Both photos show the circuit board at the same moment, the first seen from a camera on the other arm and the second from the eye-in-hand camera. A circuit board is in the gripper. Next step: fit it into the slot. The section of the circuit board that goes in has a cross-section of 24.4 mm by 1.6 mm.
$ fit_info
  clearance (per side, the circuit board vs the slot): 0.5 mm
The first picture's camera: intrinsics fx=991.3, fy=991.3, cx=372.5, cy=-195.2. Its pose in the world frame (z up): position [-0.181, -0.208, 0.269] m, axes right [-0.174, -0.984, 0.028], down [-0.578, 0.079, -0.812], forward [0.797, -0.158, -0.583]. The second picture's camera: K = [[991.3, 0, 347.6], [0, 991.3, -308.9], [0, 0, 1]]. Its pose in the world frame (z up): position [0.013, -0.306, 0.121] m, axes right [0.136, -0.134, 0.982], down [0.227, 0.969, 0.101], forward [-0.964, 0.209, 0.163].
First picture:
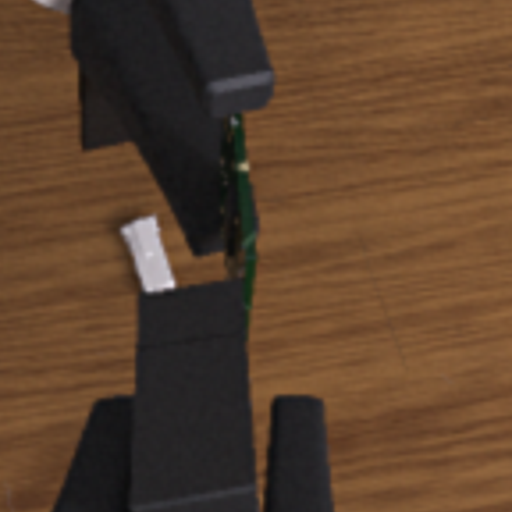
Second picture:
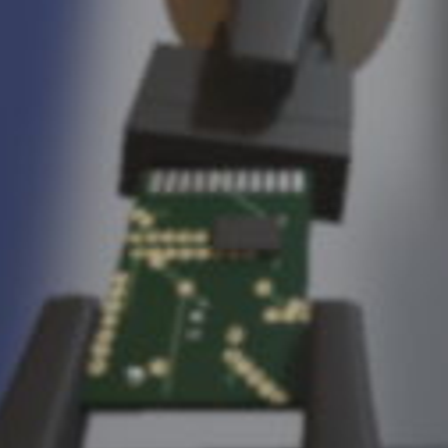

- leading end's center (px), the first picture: (244, 320)
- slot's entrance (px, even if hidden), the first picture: (200, 378)
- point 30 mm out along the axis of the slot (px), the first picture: (196, 191)
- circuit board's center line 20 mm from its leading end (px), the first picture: (234, 199)
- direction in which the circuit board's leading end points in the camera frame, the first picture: [0.19, 0.47, -0.86]
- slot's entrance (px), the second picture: (233, 176)
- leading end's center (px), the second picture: (227, 176)
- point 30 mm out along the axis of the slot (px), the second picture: (201, 344)
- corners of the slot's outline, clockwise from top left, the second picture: (152, 159), (316, 179), (314, 194), (150, 174)
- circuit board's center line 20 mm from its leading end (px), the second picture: (210, 288)
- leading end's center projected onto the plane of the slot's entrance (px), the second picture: (234, 142)
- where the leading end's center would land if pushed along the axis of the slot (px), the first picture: (248, 373)

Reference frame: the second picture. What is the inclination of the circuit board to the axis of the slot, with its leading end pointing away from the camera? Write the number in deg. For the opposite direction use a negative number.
-0.7

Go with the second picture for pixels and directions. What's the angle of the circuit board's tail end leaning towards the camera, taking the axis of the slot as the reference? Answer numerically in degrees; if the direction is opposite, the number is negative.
-0.7

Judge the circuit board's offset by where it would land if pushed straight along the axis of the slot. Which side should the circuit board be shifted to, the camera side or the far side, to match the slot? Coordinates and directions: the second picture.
The far side, 5.9 mm.

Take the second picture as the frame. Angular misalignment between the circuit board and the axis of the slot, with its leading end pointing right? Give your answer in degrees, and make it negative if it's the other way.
-1.8

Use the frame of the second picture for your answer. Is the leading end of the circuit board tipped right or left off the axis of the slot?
left

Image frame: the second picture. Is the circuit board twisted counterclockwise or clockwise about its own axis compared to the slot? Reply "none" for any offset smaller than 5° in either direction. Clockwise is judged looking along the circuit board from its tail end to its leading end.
counterclockwise

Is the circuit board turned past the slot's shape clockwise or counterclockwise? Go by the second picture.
counterclockwise
